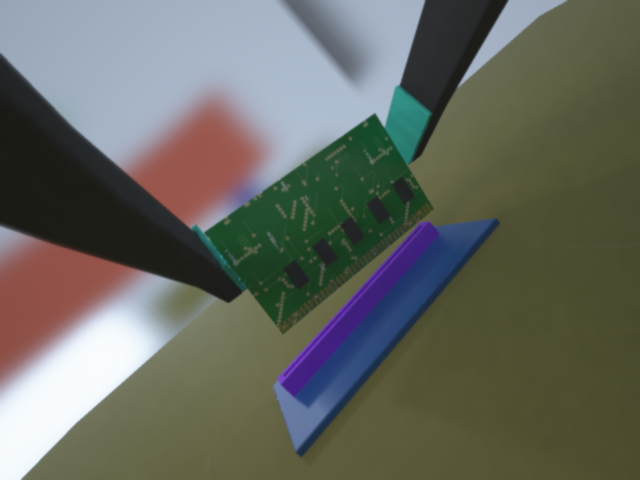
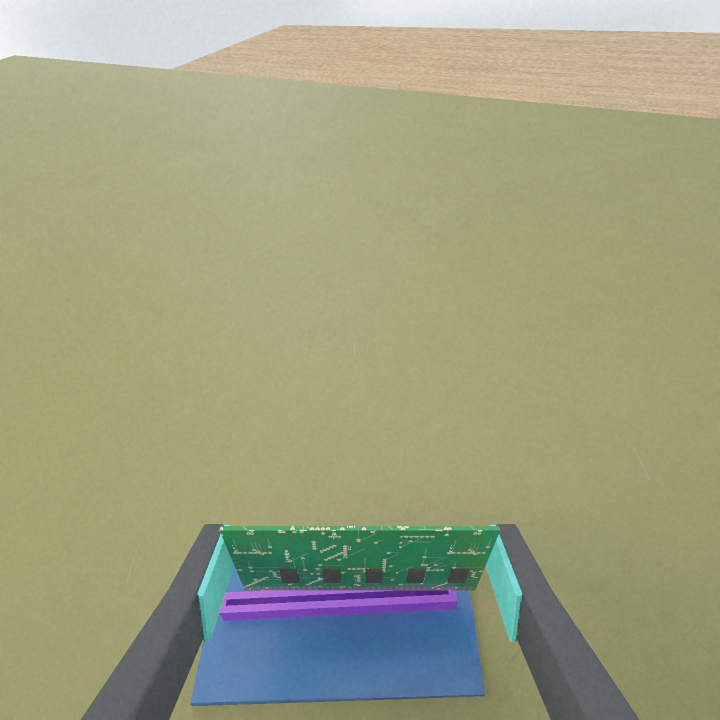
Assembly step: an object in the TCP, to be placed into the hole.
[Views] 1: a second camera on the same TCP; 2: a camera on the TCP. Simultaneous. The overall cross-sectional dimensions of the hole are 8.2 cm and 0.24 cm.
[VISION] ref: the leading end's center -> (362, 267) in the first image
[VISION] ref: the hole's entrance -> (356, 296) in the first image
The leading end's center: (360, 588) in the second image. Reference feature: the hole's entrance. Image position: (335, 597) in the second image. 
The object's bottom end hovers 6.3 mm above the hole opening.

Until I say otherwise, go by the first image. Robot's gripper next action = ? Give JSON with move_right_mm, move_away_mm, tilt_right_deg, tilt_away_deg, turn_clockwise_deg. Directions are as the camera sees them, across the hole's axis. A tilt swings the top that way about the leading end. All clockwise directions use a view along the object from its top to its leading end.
{"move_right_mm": -9.7, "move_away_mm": -1.9, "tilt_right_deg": -8, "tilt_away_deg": 3, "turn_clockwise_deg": 0}
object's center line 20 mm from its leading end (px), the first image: (335, 227)
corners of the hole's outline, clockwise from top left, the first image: (418, 228), (421, 227), (286, 374), (285, 372)
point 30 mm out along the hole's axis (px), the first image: (305, 242)
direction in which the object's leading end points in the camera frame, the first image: [0.56, 0.80, 0.19]
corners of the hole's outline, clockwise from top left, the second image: (229, 599), (444, 588), (445, 594), (228, 605)
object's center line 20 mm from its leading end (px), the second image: (360, 565)
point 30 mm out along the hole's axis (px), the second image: (320, 557)
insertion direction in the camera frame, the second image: [0.13, 0.73, 0.67]
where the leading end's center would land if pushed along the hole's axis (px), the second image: (362, 596)
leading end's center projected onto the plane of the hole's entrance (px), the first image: (373, 278)
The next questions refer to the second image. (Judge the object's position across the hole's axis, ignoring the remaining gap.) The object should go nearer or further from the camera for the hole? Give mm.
Further, 3.5 mm.
